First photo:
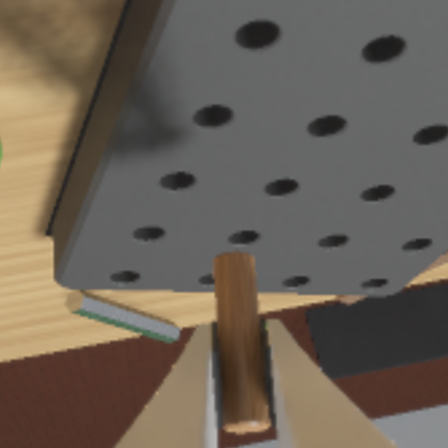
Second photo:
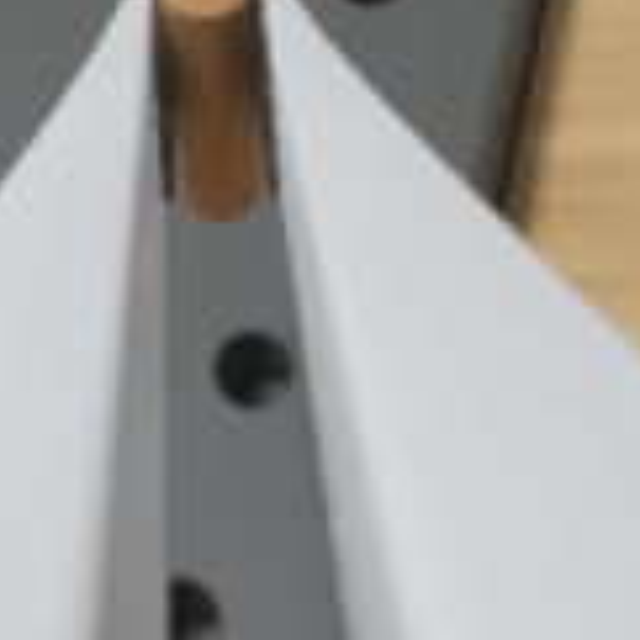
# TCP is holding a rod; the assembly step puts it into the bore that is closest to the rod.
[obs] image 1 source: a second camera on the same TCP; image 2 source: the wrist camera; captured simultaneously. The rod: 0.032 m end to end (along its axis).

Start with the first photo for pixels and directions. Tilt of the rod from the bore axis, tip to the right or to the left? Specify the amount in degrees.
4° right
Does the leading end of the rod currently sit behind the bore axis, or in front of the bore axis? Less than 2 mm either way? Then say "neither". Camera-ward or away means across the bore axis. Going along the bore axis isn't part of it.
Behind
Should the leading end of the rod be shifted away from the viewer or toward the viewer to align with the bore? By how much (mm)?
4.9 mm toward
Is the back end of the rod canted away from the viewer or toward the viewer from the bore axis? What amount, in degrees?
5° away
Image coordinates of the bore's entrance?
(212, 118)
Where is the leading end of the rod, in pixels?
(233, 258)
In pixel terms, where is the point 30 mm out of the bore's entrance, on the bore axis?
(232, 247)
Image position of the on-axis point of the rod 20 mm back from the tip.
(241, 361)
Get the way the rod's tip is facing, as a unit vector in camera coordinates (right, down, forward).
[-0.04, -0.87, 0.48]
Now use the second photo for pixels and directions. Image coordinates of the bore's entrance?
(253, 367)
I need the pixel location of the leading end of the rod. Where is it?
(220, 188)
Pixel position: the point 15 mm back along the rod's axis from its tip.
(213, 95)
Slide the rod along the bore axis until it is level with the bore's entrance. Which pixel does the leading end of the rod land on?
(250, 323)
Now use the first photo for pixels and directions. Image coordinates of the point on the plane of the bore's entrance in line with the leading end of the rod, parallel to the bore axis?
(213, 131)
